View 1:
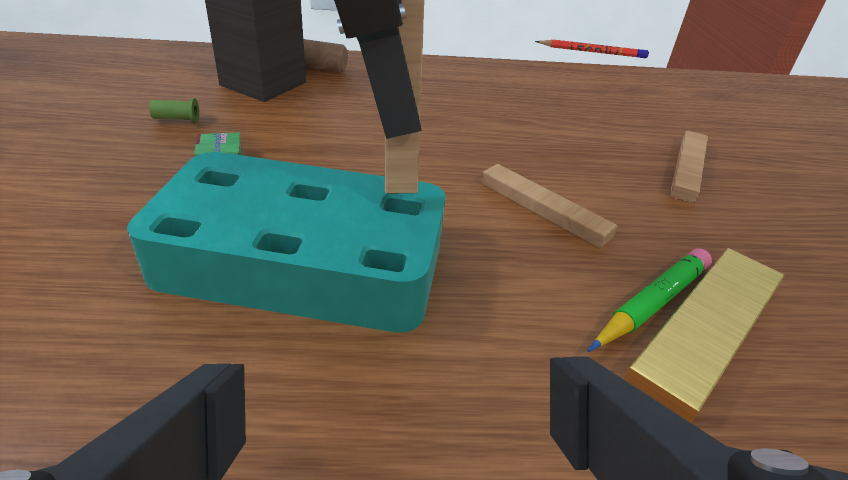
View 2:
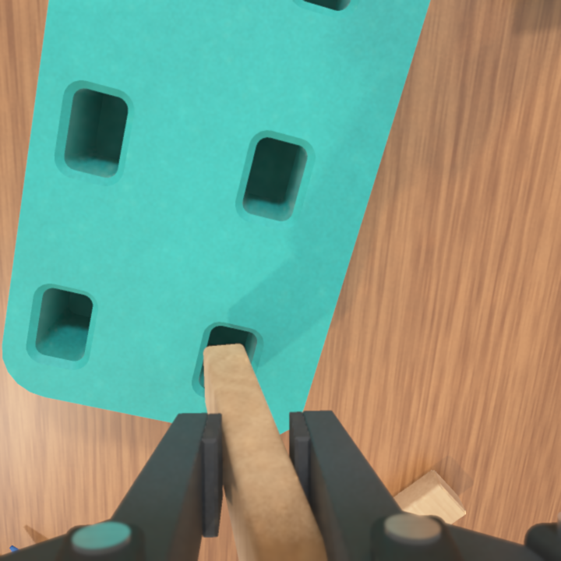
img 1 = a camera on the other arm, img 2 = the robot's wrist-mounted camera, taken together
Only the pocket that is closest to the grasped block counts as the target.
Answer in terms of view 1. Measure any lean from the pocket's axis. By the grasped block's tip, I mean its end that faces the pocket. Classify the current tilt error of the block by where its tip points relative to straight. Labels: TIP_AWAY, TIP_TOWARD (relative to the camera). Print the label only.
TIP_TOWARD
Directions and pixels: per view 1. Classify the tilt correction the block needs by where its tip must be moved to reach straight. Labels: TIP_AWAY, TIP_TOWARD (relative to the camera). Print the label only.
TIP_AWAY
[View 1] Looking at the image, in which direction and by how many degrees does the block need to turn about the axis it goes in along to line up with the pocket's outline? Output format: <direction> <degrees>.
clockwise 14
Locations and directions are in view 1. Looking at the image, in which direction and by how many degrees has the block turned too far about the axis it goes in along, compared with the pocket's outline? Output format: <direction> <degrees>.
counterclockwise 14
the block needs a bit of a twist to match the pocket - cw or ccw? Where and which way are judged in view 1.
cw
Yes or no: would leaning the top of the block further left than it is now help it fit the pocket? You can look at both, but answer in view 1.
no
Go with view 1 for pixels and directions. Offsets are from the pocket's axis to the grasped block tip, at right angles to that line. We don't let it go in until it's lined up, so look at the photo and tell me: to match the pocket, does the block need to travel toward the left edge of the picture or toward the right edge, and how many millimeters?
Toward the right edge, 1.2 mm
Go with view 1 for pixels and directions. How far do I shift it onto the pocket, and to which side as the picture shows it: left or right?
1.2 mm to the right
